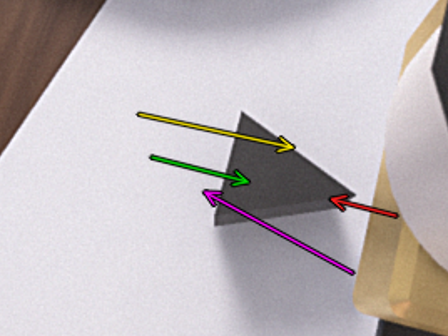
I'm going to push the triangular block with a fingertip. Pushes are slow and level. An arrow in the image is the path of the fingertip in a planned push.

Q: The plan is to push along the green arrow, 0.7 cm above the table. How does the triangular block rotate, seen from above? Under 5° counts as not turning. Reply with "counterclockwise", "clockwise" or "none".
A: none
